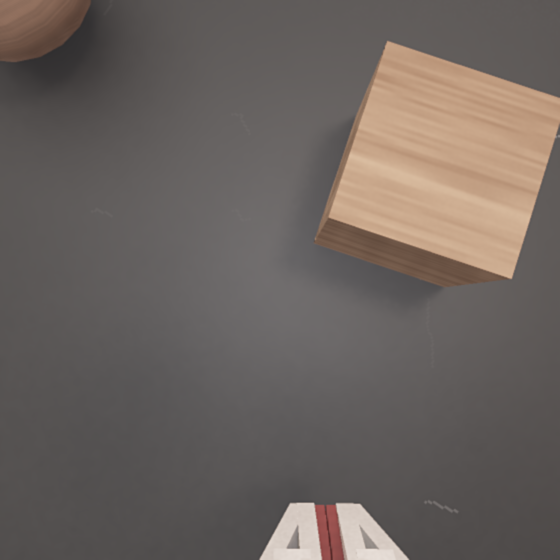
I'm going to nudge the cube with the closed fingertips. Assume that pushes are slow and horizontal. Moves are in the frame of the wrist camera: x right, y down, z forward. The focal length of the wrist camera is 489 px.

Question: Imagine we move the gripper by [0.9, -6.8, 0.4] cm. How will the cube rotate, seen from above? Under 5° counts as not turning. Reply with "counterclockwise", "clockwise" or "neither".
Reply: clockwise

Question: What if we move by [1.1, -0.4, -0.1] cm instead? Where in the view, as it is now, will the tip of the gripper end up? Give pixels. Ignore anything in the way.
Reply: [383, 499]

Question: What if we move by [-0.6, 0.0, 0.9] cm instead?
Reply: [290, 496]
